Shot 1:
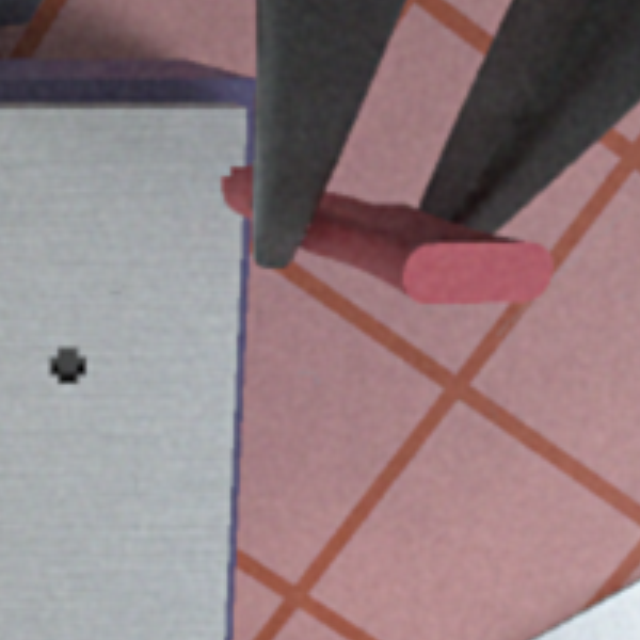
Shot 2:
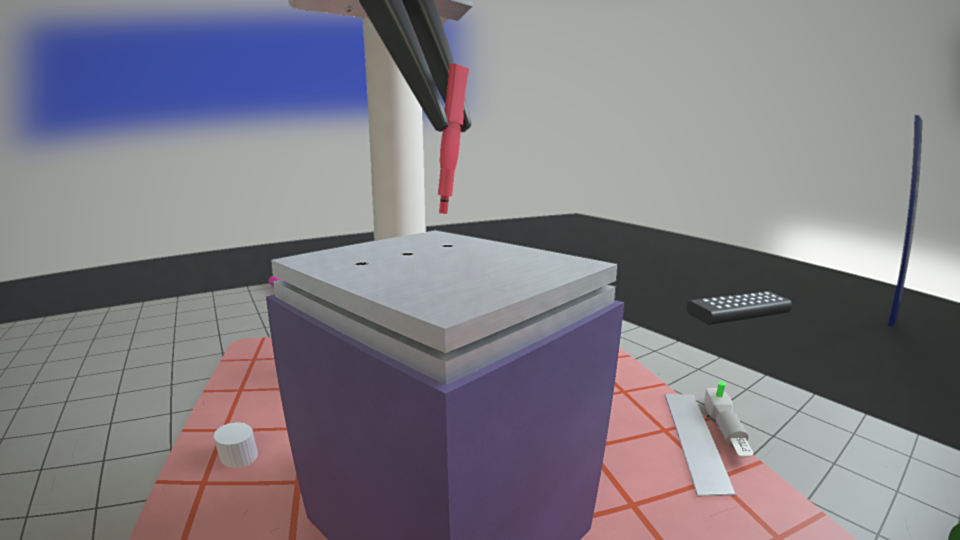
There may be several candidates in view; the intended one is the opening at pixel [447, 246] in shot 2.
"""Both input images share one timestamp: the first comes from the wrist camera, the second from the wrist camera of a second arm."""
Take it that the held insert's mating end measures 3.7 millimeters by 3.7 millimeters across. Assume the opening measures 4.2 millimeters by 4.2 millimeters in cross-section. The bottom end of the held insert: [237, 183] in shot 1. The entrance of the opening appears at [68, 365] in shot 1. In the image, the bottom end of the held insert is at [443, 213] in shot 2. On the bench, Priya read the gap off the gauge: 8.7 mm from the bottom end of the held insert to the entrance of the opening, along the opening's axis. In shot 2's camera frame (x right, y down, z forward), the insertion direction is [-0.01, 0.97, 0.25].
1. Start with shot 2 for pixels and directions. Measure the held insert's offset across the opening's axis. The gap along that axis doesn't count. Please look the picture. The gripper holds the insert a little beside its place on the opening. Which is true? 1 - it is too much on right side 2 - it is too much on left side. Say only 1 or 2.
2
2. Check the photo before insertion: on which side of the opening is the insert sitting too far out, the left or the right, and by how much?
The left, 2 mm
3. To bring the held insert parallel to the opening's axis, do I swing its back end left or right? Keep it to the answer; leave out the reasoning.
Left
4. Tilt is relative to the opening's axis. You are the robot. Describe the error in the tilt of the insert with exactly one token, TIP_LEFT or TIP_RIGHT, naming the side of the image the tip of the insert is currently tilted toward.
TIP_LEFT
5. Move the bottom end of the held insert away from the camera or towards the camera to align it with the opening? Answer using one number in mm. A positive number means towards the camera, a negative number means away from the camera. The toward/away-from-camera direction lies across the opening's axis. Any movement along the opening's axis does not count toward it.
28
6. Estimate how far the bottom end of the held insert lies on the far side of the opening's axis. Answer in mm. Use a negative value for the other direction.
28
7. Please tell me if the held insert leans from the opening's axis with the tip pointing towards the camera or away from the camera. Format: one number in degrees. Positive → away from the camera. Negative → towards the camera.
-6
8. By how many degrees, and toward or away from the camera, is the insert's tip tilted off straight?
6 degrees, toward the camera.
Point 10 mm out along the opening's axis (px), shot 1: [69, 383]
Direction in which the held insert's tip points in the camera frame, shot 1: [-0.14, -0.35, 0.93]
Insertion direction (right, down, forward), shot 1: [0.00, -0.35, 0.94]
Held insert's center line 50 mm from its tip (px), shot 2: [455, 101]
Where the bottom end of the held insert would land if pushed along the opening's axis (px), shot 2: [443, 233]
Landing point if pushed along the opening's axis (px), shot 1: [228, 176]
